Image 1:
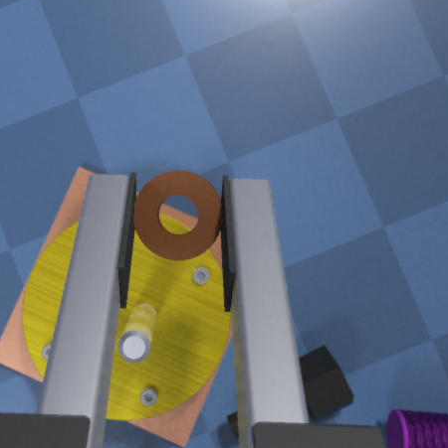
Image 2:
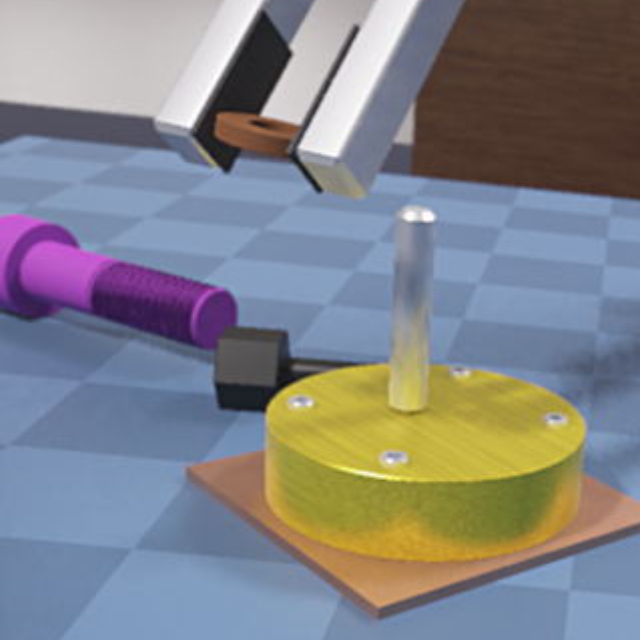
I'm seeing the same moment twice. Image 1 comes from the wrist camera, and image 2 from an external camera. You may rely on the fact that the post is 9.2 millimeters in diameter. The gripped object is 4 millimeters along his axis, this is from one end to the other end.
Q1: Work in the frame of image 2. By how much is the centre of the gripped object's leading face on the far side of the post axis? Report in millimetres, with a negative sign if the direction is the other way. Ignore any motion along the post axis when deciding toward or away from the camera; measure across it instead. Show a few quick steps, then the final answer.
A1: Image 2: leading end at x=271, y=146, post at x=416, y=210
Image 1: leading end at x=179, y=214, post at x=134, y=347
Let g be the gap along the axis, d the offset away from image 2's camera, and s the offset to the right in image 2
s ≈ -31.6 mm
In image 2 it looks 10.9 mm out along the axis: 0.97 g + 0.22 d + 0.01 s = 10.9
In image 1 it looks 0.7 mm across the axis (right is positive): 0.78 d - 0.63 s = 0.7
Solving: g = 17.1 mm, d = -24.6 mm
=> -24.6
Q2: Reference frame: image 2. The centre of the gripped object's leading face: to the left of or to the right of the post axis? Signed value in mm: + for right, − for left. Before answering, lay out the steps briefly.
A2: Leading end at x=271, y=146, post at x=416, y=210
Gap along the axis ≈ 17.2 mm
Pushed straight on, it lands at x=270, y=227
Its miss has a component of 144.8 px left
Scale that way ≈ 4.59 px/mm
Offset = 144.8 / 4.59 = 31.5 mm
=> -31.5
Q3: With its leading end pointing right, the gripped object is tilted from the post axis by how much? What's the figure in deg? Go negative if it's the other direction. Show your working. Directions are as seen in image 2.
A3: Leading end at x=271, y=146
10 mm back along its center line: x=279, y=98
If it were straight, that would be at x=271, y=97
The difference has a component of 7.3 px right
At about 5.05 px/mm, that's 7.3 / 5.05 = 1.4 mm
Its back end leans asin(1.4 / 10) = 8° that way, so its leading end points left
=> -8
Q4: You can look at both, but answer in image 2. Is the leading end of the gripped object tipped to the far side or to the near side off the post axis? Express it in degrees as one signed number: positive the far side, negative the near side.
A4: -1
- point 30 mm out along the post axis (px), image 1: x=124, y=378
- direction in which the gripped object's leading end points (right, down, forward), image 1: [0.12, -0.01, 0.99]
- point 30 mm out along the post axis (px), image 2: x=422, y=79
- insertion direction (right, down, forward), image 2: [-0.11, 0.93, 0.36]
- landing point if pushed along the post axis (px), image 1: x=179, y=213
